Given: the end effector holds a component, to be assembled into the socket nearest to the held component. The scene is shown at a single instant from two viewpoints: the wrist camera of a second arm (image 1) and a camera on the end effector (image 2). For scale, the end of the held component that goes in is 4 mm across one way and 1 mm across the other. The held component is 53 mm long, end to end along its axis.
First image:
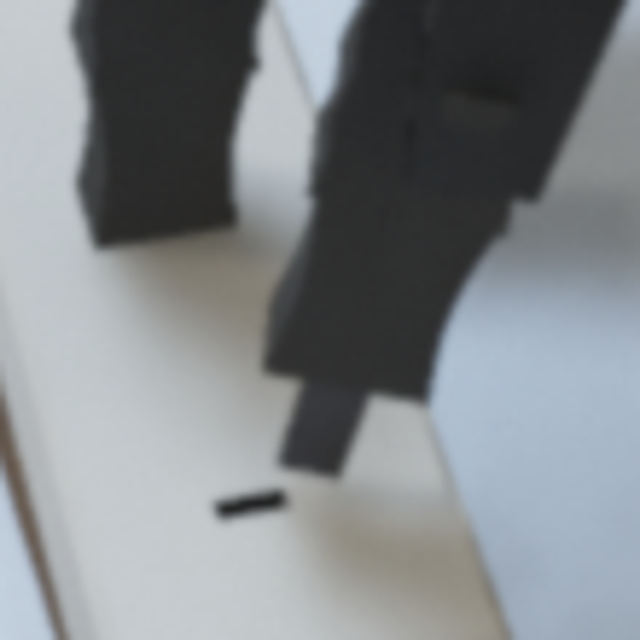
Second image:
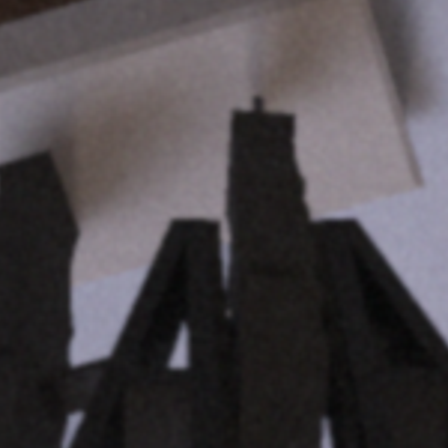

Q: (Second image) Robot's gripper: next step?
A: Tilt the component's rear end 7° further from the camera, pivoting on its leading end. Twist it 21° anticlockwise, as seen from its rear end. Move the component 0.08 cm to the right and 0.34 cm further from the camera. Then guide it straight in.
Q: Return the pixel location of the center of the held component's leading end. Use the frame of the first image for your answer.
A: x=308, y=467
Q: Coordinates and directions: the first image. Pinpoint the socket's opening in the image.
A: x=251, y=504
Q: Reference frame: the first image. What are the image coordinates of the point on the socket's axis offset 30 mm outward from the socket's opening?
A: x=287, y=179
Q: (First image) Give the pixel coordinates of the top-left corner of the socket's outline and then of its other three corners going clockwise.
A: x=211, y=501, x=283, y=487, x=290, y=508, x=218, y=522
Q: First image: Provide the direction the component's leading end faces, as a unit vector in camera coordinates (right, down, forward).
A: [-0.21, 0.59, 0.78]
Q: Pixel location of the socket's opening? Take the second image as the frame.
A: x=268, y=133
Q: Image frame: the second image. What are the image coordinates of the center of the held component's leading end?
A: x=256, y=115
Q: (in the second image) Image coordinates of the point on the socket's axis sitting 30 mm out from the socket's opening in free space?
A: x=296, y=326
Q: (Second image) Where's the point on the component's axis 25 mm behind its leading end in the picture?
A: x=265, y=234
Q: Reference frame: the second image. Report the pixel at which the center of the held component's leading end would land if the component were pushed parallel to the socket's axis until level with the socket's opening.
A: x=255, y=103
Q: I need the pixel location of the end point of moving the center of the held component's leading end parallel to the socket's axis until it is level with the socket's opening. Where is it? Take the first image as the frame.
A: x=305, y=490
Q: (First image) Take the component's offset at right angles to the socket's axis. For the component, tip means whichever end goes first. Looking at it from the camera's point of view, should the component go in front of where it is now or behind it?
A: front
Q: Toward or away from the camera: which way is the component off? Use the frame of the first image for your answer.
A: Away from the camera
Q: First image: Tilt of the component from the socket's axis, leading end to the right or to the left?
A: left
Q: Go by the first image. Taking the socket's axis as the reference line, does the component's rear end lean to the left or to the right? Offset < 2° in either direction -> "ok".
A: right
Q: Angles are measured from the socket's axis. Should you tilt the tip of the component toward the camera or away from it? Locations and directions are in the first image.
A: away
